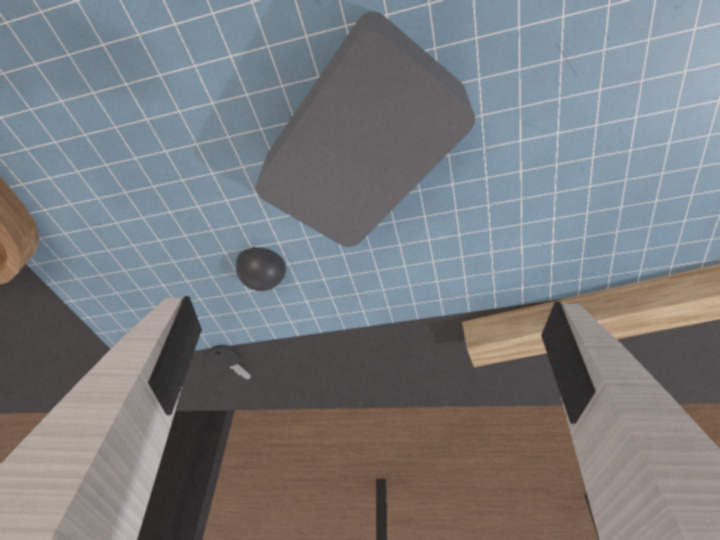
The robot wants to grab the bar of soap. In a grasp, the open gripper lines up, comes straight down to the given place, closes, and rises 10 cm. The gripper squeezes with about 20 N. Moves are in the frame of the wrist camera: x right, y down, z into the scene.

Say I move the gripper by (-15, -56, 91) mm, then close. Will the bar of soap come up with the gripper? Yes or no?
Yes

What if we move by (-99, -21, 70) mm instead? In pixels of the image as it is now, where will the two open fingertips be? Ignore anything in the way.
(36, 253) and (267, 256)
